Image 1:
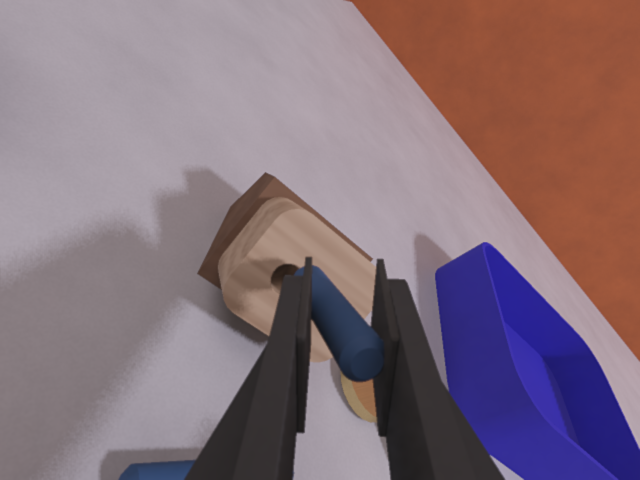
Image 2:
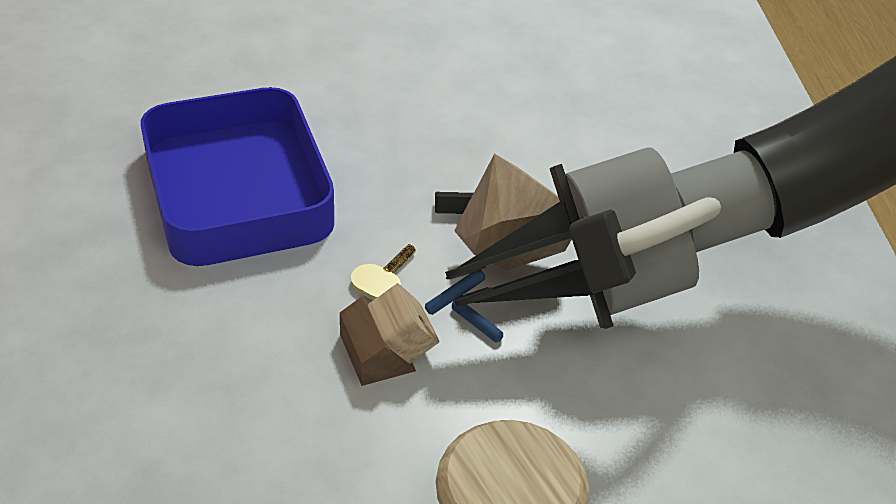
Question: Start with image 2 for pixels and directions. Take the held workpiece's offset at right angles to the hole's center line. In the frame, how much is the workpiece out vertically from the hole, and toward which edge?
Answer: 3.8 mm, toward the top edge

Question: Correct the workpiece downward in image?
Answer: Yes

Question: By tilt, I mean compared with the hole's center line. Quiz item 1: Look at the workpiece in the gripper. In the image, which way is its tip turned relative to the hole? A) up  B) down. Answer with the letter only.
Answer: A

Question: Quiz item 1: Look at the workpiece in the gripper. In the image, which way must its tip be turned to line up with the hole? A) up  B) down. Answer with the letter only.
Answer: B

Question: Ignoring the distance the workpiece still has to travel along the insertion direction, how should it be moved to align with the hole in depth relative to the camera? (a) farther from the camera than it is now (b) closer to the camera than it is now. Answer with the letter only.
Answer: a

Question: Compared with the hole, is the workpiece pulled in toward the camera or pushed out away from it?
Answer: Pulled in
